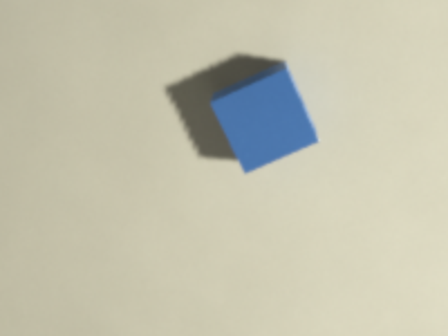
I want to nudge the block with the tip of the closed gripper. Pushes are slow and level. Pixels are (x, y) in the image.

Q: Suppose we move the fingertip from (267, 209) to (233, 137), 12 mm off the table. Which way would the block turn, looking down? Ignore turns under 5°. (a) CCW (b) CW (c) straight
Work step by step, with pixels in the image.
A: In the image, it goes mostly up.
The center of mass is at (265, 117).
The push's line passes left of the center of mass.
Pushing up, left of the center of mass, turns it clockwise.
Answer: b
